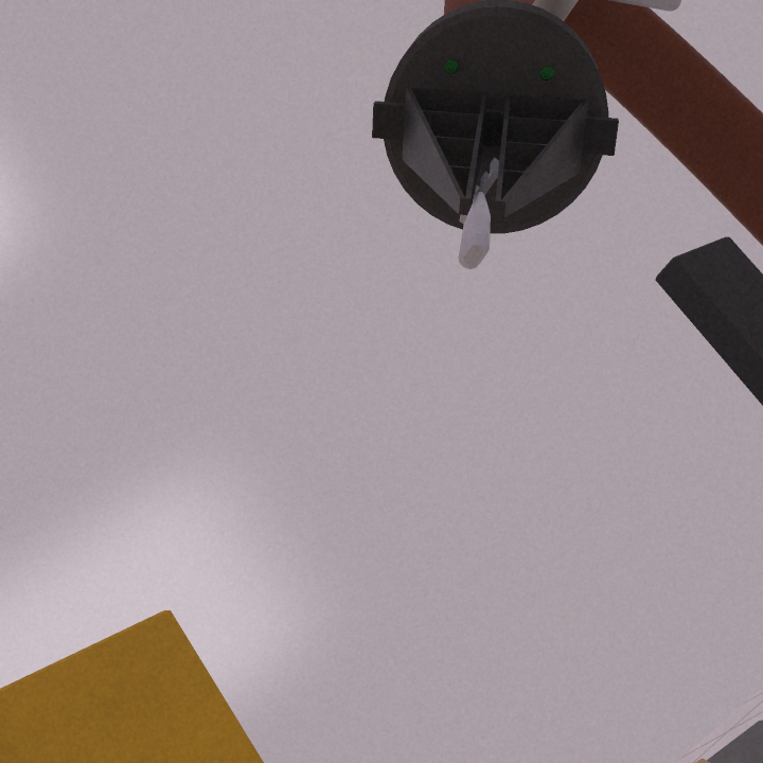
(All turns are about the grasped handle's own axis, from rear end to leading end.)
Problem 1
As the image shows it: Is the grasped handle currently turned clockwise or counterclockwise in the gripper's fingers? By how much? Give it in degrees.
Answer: Clockwise, 29.7°

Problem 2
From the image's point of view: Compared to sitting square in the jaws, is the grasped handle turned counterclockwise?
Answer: No
